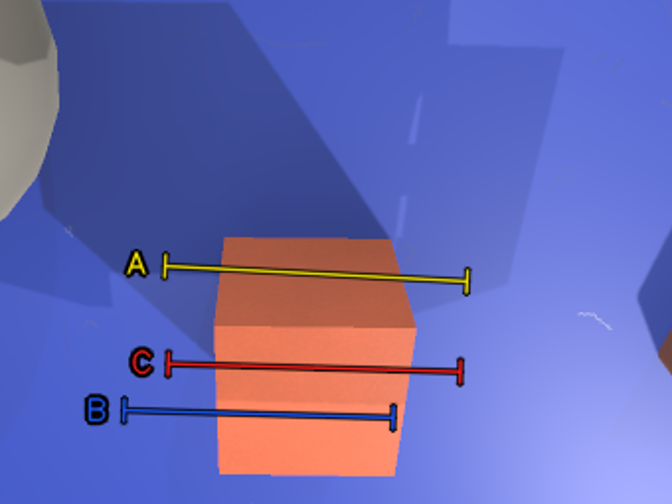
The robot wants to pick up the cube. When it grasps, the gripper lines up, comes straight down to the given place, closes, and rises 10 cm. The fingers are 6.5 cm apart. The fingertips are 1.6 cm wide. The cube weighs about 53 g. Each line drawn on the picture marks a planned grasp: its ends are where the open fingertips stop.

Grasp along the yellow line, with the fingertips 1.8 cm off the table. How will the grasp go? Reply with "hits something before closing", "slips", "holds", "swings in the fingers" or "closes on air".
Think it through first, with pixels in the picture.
Open fingertips: (165, 266) and (467, 281)
Way in: clear.
The fingers overlap it by 2.1 cm from their tips.
Width at the pads: 3.8 cm
Once gripped, the pads press on it head-on.
Weight: about 53 g
Center of mass: (307, 353), 1.8 cm horizontally from the middle of where it's gripped
The pads can hold that.
Answer: holds
